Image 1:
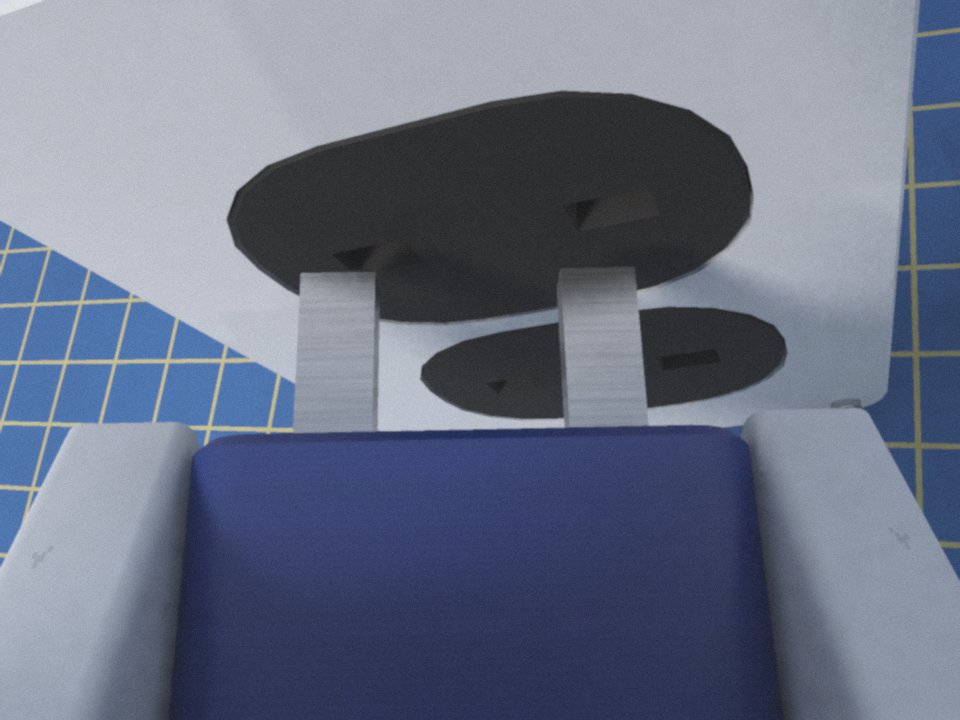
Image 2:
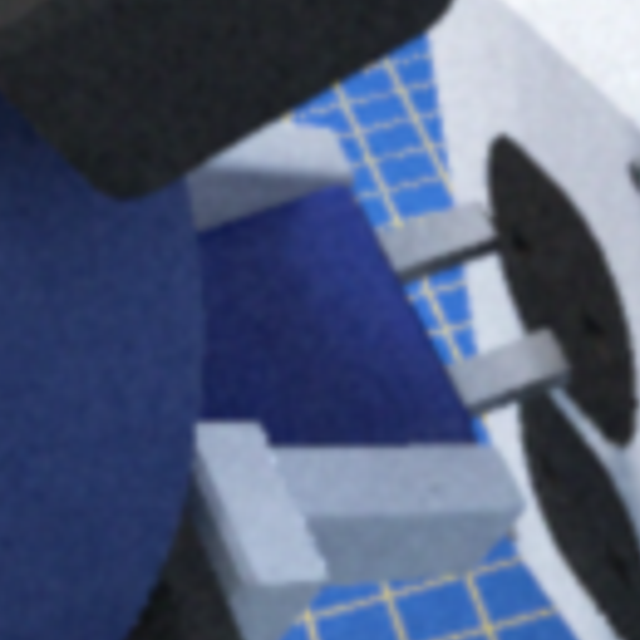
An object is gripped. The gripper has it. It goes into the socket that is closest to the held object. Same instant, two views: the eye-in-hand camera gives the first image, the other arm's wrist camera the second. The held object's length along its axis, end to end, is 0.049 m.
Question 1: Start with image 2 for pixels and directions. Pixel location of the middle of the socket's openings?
x=558, y=292

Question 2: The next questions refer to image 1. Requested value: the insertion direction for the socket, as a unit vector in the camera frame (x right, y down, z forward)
[-0.02, -0.94, 0.35]

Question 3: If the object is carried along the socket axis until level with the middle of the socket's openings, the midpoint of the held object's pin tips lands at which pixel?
x=467, y=235

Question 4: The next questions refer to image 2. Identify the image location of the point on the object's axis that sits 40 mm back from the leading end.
x=232, y=393

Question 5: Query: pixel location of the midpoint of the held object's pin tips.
x=524, y=289

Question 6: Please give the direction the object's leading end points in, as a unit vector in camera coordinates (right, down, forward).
[0.91, -0.36, 0.21]

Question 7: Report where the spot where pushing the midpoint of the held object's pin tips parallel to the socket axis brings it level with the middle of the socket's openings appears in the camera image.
x=551, y=279

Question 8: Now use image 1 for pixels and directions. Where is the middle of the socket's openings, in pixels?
x=490, y=235

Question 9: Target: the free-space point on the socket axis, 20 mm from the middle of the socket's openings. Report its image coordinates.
x=496, y=454

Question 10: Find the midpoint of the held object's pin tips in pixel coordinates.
x=468, y=274

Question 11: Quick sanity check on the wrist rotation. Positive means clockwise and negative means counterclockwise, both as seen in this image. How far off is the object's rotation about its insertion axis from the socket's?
21°

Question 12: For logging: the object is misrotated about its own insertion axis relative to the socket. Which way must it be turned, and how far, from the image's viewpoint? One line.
counterclockwise 21 degrees

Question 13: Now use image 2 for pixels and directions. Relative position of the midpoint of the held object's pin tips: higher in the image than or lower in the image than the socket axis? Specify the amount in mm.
higher, 1.8 mm

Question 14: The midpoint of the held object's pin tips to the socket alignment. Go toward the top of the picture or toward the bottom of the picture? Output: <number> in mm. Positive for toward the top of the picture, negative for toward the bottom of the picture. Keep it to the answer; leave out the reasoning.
-1.8

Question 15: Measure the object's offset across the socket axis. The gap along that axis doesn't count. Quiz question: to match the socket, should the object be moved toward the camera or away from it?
Toward it

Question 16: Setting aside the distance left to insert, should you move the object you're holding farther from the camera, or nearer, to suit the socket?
Nearer
